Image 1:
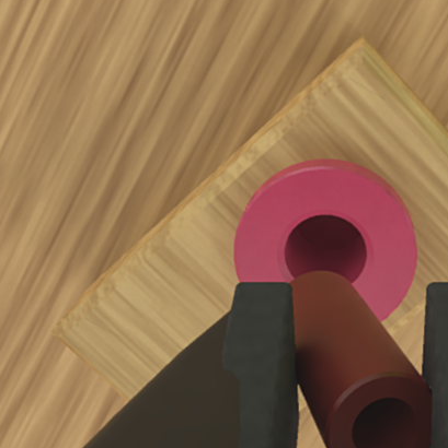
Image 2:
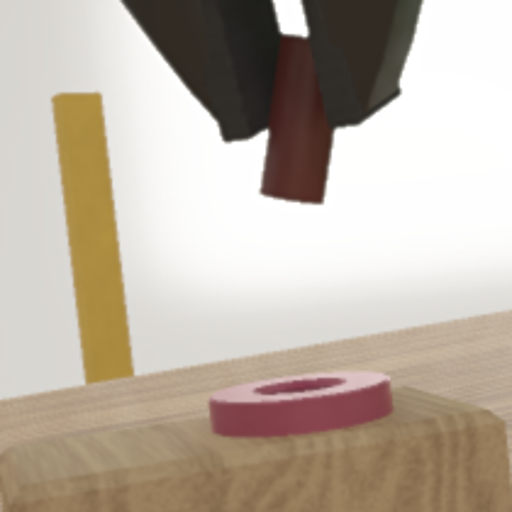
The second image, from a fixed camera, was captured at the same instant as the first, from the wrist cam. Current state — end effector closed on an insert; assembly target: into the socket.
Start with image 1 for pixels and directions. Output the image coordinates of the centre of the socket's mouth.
[325, 256]
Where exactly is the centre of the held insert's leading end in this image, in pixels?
[317, 313]
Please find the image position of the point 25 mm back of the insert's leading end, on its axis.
[380, 421]
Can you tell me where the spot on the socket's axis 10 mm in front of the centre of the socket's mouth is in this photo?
[322, 279]
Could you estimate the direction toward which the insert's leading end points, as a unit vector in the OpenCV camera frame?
[-0.28, -0.24, 0.93]
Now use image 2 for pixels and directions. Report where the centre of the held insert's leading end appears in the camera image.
[291, 199]
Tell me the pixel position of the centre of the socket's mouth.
[299, 386]
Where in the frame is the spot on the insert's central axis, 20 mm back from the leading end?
[310, 76]
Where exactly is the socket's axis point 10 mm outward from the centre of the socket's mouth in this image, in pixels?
[292, 324]
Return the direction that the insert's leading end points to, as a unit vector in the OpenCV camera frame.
[-0.16, 0.97, 0.17]
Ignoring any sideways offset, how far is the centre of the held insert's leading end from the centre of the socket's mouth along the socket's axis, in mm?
30 mm
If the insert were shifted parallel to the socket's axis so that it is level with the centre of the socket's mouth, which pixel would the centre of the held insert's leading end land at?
[311, 382]
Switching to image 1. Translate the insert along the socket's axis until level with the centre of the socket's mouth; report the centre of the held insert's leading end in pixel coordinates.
[327, 234]
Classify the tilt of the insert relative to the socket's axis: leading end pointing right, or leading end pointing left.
Left
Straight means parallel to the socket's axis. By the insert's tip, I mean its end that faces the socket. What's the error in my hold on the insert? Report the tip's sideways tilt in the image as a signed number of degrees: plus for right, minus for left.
-16°
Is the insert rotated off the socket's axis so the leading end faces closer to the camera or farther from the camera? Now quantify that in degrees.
Farther, 2°
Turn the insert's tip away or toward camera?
toward
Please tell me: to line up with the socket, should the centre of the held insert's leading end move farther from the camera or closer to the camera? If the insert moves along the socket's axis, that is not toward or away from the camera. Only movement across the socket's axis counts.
Farther
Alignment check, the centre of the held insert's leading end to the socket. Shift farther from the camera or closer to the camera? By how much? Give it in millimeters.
Farther, 4 mm
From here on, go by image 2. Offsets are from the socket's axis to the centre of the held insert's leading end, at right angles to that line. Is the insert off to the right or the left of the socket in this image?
The right
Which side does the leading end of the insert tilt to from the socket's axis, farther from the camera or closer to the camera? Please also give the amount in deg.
Farther, 8°
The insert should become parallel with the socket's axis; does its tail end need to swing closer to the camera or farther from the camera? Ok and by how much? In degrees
Farther, 8°
